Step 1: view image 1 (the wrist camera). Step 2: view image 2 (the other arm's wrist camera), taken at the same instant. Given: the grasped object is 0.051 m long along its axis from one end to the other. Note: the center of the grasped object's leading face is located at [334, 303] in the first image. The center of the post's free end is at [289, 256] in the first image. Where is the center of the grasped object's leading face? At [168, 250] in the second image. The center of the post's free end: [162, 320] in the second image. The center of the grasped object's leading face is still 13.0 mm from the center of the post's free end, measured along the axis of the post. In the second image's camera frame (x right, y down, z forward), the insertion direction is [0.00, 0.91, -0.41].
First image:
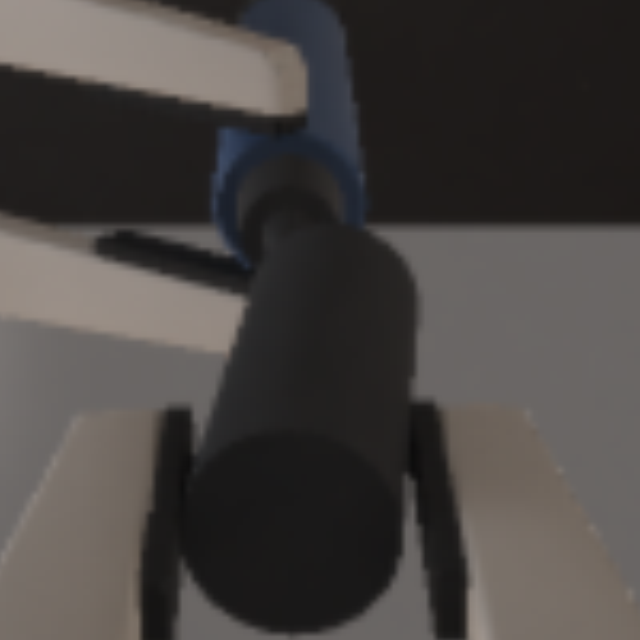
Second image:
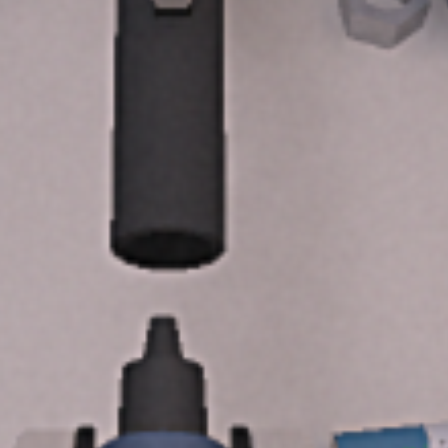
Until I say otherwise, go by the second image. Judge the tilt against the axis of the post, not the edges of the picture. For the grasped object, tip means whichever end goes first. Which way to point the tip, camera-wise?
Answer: Toward the camera.
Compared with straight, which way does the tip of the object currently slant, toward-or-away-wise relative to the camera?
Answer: Away from the camera
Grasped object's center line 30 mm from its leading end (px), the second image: [169, 66]
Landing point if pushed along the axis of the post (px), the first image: [331, 262]
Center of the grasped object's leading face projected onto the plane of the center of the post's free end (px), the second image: [168, 333]
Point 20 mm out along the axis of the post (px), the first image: [290, 320]
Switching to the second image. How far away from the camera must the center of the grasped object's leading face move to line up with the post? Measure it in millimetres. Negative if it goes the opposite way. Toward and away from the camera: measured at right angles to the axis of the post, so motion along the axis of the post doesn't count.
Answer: -4.4
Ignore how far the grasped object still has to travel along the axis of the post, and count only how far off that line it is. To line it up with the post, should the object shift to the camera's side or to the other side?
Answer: the camera's side
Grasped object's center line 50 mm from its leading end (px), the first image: [291, 529]
